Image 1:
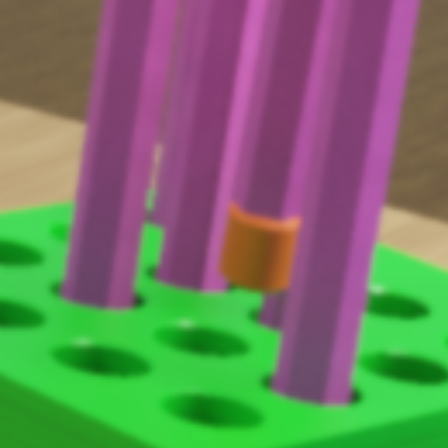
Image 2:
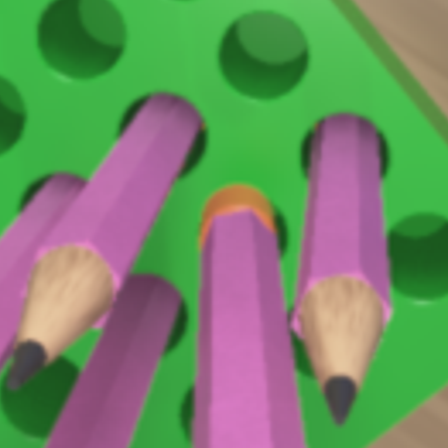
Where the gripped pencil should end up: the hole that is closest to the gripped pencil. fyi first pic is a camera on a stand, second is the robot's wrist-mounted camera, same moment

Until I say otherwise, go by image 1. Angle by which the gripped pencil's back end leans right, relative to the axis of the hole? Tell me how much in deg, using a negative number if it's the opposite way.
1

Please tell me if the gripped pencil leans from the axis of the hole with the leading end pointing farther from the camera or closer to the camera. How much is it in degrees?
farther, 6°

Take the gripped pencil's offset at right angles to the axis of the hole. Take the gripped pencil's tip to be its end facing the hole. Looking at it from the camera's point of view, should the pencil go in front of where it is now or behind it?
front

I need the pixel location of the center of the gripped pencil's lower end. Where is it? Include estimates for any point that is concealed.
(254, 281)

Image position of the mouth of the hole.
(201, 339)

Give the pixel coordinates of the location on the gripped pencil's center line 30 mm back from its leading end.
(295, 60)

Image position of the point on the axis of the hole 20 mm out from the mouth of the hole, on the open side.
(225, 188)

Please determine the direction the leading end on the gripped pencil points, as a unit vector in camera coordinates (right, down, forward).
[-0.13, 0.92, 0.36]

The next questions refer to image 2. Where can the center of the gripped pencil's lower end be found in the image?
(237, 218)

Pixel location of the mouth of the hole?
(243, 238)

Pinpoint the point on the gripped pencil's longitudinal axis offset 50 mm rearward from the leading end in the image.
(245, 389)

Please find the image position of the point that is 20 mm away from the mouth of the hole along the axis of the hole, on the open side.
(229, 291)

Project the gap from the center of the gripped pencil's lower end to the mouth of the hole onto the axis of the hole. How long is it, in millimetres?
8.3 mm

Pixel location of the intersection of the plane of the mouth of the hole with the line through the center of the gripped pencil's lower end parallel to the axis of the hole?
(242, 199)

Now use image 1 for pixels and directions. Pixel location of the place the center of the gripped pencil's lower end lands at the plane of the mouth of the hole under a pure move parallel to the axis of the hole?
(243, 343)

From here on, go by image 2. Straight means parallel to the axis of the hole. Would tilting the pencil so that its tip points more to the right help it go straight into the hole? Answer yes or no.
yes

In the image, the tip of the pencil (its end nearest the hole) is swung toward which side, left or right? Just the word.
left
